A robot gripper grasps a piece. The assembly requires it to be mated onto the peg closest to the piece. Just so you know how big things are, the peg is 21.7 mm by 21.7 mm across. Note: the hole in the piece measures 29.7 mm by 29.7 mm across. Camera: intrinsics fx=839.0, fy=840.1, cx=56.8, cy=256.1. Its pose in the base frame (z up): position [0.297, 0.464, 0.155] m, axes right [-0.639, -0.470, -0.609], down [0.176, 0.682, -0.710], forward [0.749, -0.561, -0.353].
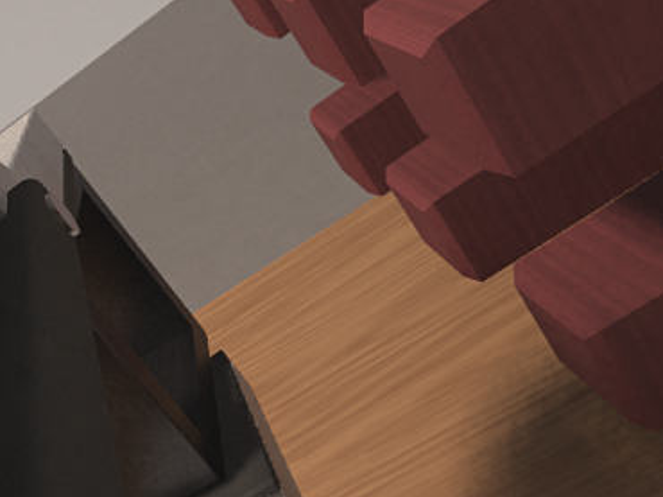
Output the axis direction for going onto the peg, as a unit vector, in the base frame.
[-0.77, -0.64, 0.00]
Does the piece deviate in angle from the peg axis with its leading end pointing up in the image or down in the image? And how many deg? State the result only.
down, 2°
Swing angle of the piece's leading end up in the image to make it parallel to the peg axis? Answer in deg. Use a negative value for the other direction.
2
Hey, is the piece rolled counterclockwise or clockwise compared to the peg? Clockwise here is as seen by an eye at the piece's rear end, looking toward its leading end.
counterclockwise
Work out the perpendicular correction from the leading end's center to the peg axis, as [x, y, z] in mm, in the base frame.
[0.5, -0.6, 0.6]
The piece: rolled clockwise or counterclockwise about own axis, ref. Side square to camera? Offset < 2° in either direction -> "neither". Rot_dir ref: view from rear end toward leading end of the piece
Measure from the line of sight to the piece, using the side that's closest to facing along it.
clockwise
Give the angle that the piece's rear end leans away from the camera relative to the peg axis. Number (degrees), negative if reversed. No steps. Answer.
6
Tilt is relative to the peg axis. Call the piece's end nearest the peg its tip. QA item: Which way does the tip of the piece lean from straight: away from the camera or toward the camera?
The tip leans 6° toward the camera.
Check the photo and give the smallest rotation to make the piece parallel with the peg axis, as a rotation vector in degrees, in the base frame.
[0, 0, 7]
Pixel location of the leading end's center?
(138, 302)
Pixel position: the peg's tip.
(421, 98)
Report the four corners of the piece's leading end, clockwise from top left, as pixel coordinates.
(66, 153), (207, 333), (228, 487), (36, 256)
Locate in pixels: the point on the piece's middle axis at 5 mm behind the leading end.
(110, 320)
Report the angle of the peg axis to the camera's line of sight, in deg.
78°
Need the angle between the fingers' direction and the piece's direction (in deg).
97°
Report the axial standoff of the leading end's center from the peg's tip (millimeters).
46.5 mm
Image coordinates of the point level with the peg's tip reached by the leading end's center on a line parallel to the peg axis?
(426, 103)
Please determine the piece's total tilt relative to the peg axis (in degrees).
7°
